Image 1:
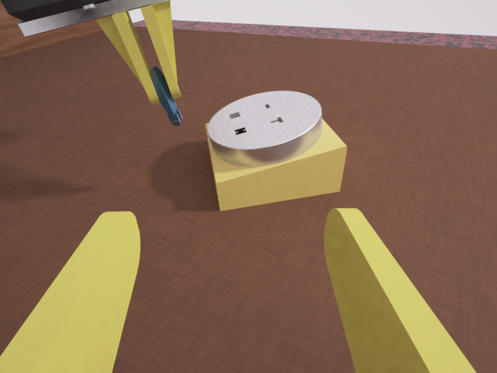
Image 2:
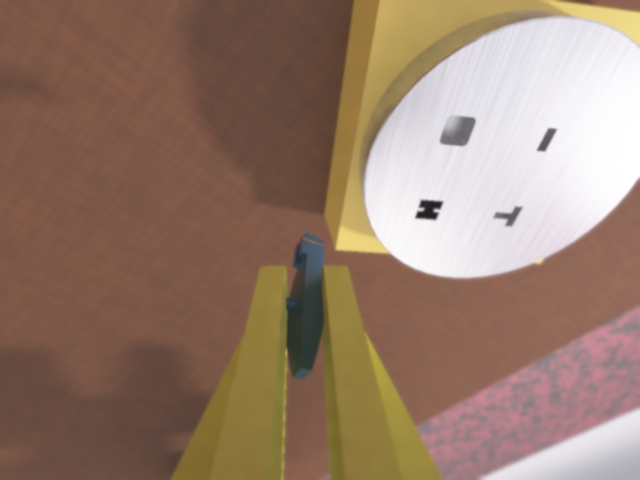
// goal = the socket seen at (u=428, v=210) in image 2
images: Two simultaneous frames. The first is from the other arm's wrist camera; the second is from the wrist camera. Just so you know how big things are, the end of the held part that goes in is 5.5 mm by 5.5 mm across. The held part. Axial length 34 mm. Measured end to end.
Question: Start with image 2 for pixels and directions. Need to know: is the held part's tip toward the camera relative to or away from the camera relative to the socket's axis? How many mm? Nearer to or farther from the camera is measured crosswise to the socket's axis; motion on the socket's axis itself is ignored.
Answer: toward, 12.5 mm
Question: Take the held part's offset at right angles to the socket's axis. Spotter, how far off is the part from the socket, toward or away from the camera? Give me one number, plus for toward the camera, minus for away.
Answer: +12.5 mm
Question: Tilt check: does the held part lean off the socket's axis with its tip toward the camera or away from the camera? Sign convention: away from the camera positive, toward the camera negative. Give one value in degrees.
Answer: -4
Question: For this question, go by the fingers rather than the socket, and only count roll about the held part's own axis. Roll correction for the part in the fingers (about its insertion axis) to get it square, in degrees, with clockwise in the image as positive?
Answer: -24°
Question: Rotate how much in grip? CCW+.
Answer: +24°
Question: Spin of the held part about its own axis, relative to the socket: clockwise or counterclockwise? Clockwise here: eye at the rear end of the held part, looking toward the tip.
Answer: clockwise
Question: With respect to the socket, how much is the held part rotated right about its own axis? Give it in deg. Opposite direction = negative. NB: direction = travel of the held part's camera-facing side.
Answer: 19
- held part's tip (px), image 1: (178, 124)
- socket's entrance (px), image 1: (240, 131)
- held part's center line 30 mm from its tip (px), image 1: (157, 76)
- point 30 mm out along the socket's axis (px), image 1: (228, 84)
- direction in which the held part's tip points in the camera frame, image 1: [0.22, 0.69, 0.69]
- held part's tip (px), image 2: (309, 238)
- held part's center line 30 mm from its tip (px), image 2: (303, 351)
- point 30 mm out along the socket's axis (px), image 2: (465, 285)
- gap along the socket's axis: 15.9 mm
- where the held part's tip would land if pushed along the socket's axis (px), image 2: (309, 203)
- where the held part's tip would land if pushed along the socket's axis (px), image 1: (187, 146)
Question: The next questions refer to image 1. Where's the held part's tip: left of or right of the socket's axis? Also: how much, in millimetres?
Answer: left, 34.5 mm
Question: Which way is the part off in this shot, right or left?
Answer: It's off to the left.
